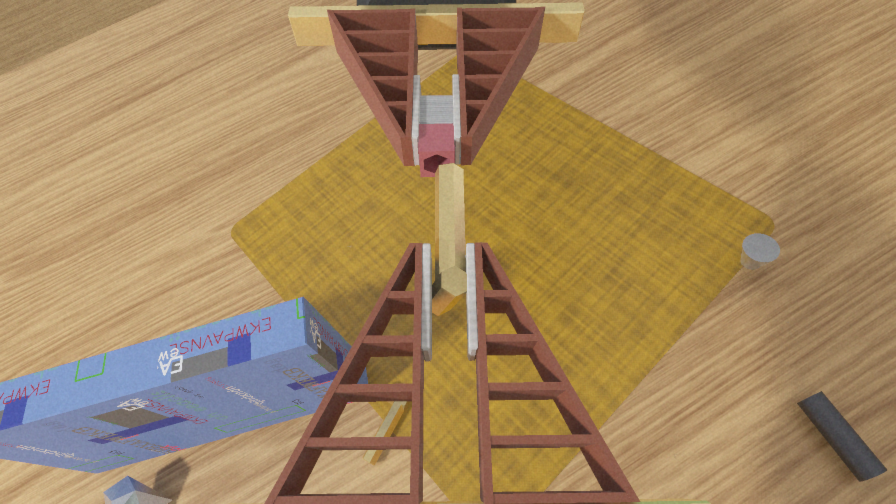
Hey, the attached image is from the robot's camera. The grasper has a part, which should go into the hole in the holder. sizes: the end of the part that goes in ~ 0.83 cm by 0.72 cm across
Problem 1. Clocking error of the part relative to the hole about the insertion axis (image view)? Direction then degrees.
CW 17 deg

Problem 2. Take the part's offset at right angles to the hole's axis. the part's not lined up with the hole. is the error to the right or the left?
to the right

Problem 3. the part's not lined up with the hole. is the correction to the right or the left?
to the left

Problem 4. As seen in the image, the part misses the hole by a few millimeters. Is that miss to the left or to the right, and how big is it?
To the right, 3.6 mm

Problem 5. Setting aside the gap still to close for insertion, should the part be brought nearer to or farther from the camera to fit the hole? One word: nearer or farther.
farther

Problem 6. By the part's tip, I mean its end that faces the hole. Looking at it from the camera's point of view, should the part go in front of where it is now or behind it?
behind

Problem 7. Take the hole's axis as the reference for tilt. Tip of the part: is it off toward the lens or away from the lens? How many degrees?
Toward the lens, 6°

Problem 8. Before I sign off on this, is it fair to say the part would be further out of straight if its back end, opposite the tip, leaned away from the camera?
Yes
